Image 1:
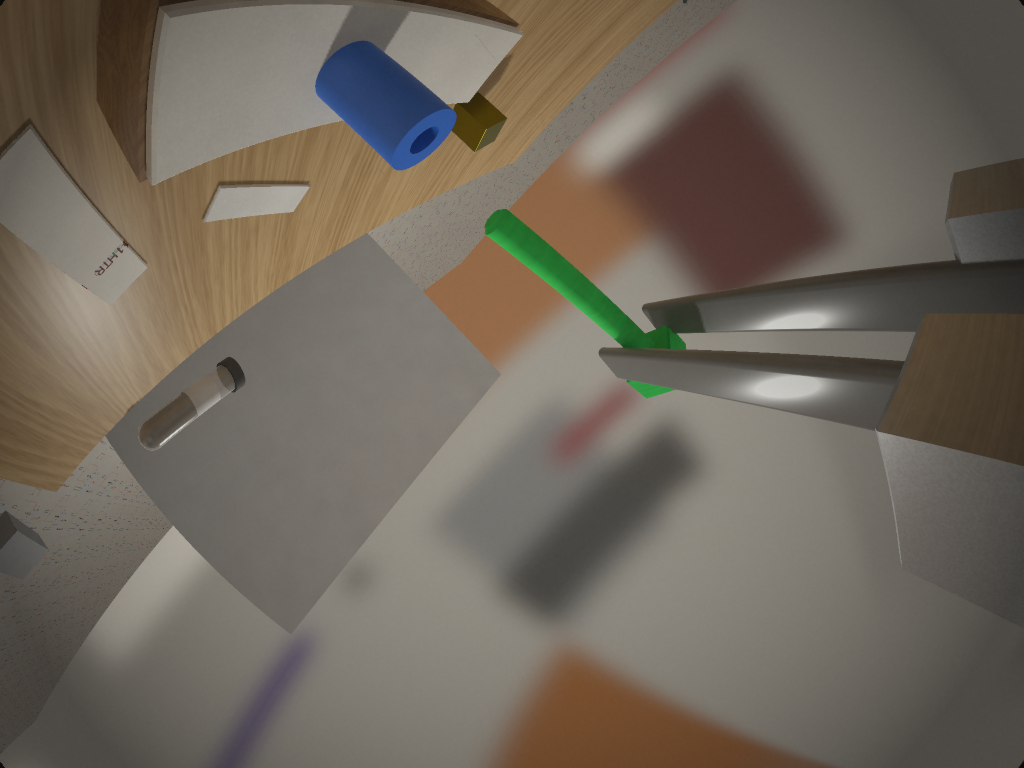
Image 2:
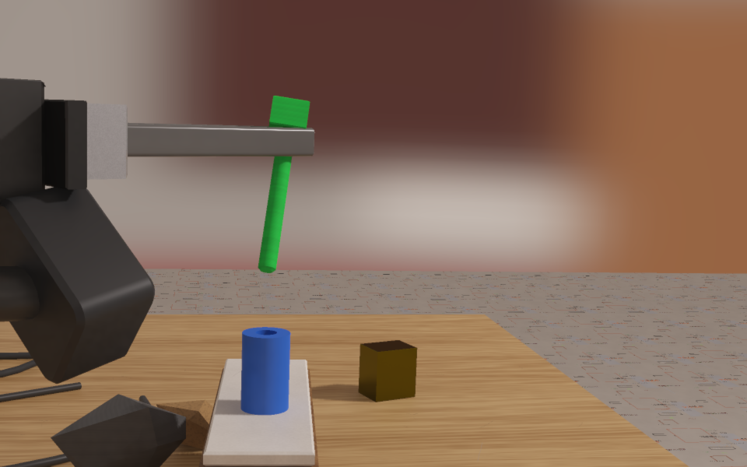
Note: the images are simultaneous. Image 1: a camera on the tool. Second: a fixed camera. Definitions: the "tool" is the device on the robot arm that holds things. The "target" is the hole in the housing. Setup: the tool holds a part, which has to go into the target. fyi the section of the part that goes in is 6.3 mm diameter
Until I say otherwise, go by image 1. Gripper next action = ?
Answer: Tilt the part's tail end 7.6° left and 24.7° to the near side, pivoting on its tip. Move the part 2 mm right and 3 mm to the far side. Then guide it straight in.
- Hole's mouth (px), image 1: x=424, y=140
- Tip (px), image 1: x=492, y=218
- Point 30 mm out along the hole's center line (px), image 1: x=525, y=241
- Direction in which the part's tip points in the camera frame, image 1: [-0.73, -0.43, -0.53]
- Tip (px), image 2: x=266, y=271
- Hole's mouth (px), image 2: x=266, y=332
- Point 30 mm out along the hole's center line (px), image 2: x=268, y=249
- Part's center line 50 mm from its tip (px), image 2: x=285, y=140
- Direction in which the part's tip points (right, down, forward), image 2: [-0.10, 0.94, -0.31]
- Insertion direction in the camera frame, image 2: [-0.04, 0.99, 0.12]
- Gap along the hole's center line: 23 mm
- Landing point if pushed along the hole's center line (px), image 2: x=265, y=334
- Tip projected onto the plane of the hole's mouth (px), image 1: x=414, y=141

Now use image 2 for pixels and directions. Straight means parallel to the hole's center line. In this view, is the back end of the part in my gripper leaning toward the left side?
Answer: No

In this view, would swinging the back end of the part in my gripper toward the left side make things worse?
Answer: No
